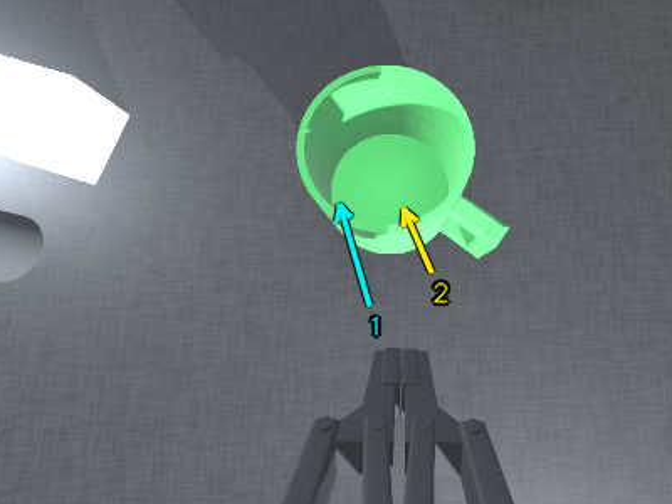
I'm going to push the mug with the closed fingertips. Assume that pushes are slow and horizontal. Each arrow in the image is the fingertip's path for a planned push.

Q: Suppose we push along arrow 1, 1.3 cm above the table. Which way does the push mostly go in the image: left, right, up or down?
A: up

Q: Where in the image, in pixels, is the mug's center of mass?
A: (397, 181)

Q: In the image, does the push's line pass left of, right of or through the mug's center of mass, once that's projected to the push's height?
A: Left of it

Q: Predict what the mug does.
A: It slides, and turns clockwise by about 30° (seen from above).
